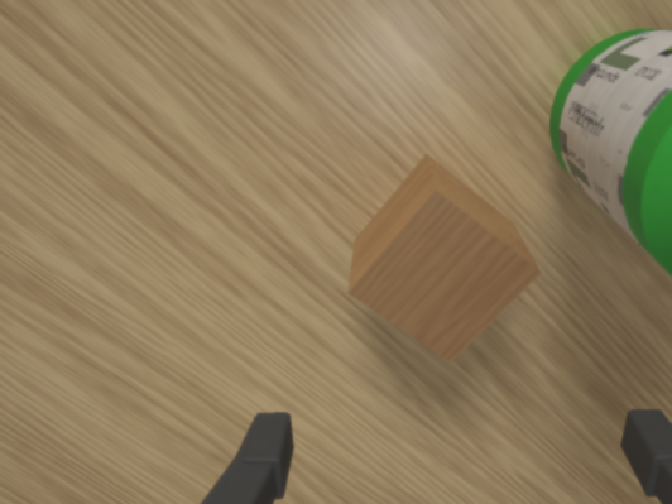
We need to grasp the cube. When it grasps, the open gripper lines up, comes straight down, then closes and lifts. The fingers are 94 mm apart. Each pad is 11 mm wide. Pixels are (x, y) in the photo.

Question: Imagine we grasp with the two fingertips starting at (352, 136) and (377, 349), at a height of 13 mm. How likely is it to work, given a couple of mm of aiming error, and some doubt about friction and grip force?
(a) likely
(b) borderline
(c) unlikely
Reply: c
